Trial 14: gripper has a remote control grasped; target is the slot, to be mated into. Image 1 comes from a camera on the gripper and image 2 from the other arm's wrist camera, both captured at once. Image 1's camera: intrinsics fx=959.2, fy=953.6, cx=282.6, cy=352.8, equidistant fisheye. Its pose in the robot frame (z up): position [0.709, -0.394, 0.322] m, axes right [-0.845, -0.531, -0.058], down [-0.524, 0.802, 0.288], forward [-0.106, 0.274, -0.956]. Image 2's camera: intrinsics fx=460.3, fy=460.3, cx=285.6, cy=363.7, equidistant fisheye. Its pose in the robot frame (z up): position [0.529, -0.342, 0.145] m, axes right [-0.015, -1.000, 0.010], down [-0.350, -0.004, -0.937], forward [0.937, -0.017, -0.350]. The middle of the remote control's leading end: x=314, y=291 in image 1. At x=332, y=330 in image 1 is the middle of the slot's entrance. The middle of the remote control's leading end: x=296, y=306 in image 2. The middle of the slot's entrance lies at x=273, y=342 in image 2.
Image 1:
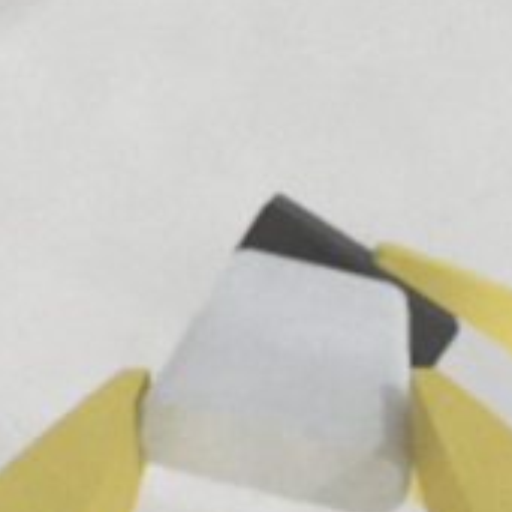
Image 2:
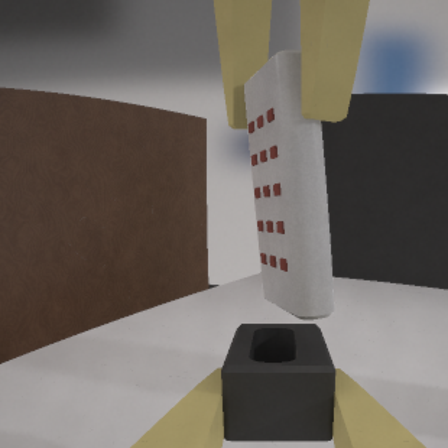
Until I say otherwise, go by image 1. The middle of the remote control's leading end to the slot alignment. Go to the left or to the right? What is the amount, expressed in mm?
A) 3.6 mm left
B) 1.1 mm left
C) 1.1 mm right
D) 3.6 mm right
D
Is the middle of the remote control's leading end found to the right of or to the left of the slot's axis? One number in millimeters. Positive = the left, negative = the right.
+3.6
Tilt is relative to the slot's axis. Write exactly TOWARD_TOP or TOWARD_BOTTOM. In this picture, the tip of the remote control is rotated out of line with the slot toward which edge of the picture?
TOWARD_TOP
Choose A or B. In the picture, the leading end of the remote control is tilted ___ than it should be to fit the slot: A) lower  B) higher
B
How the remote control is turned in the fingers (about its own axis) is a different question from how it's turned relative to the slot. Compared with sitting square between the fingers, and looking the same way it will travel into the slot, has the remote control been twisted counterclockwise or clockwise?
clockwise
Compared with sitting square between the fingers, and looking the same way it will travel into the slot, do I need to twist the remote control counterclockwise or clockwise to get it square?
counterclockwise
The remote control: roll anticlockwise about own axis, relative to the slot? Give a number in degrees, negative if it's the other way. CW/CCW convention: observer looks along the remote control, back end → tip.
+19
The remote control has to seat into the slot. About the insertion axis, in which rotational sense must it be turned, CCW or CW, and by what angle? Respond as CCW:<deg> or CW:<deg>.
CW:19
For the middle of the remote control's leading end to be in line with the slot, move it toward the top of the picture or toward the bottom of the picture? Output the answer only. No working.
Down
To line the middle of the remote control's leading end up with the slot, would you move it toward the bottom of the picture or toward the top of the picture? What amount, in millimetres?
Down, 11.7 mm
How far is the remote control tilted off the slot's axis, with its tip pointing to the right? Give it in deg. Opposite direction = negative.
+1
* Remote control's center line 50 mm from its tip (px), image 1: x=292, y=374
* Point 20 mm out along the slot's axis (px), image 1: x=327, y=351
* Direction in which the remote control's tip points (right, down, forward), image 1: [0.11, -0.36, 0.93]
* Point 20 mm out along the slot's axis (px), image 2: x=273, y=284
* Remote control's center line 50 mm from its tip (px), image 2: x=284, y=163
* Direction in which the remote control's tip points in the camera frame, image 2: [0.08, 0.93, 0.35]
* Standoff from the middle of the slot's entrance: 10.6 mm
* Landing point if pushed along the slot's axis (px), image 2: x=296, y=336
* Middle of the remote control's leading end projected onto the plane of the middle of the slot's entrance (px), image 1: x=317, y=283
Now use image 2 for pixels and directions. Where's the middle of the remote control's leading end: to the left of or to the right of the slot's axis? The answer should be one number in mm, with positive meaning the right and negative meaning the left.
+7.8
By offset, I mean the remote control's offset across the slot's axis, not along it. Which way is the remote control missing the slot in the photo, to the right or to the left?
It's missing it to the right.
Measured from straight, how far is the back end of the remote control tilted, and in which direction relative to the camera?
3°, toward the camera
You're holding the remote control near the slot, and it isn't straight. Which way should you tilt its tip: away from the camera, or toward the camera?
toward
